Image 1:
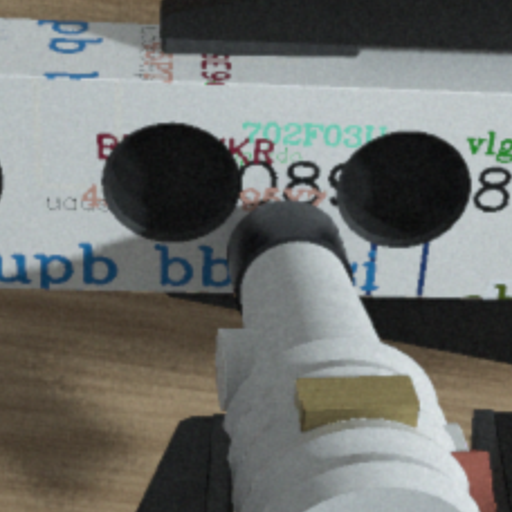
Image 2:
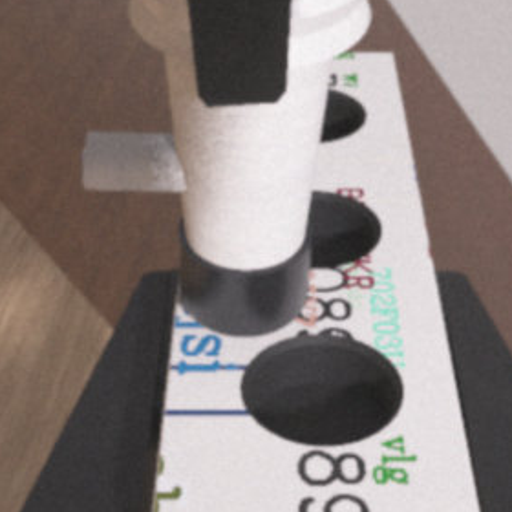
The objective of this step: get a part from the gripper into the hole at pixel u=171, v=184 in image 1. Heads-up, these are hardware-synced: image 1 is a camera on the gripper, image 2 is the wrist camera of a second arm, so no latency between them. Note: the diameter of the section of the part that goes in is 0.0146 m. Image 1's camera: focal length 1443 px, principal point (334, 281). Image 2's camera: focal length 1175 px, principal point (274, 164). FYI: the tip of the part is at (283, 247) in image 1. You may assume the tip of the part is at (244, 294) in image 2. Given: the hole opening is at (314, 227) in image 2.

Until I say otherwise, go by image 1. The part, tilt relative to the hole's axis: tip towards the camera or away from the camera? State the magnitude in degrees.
away, 1°
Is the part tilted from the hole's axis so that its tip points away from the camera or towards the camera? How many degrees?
away, 1°
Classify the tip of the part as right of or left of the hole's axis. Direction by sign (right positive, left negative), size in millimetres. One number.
13.4
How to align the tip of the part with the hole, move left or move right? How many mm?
left, 13.4 mm
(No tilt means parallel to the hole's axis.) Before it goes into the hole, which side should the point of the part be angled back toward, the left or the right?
It should be angled back toward the right.
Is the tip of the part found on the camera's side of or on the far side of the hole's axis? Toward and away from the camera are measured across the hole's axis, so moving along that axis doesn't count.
far side
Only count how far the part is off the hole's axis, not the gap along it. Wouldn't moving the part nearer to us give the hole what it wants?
Yes
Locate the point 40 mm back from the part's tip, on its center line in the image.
(336, 447)
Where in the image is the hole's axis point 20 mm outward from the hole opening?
(170, 274)
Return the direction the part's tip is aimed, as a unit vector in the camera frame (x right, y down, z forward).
[-0.16, -0.53, 0.83]
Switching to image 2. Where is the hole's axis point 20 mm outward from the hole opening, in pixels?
(317, 84)
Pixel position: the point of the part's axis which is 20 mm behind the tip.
(246, 150)
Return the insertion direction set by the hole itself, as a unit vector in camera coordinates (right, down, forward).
[0.00, 0.85, 0.53]
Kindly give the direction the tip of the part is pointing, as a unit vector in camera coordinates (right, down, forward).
[-0.03, 0.80, 0.59]
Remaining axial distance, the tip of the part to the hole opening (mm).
0.7 mm
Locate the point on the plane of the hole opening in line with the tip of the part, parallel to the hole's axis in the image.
(244, 299)
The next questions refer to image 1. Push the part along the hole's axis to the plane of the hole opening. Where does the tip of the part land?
(283, 244)
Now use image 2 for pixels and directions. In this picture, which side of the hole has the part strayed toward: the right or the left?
It has strayed toward the left.
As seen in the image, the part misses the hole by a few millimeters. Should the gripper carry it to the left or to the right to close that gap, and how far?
To the right, 8.2 mm
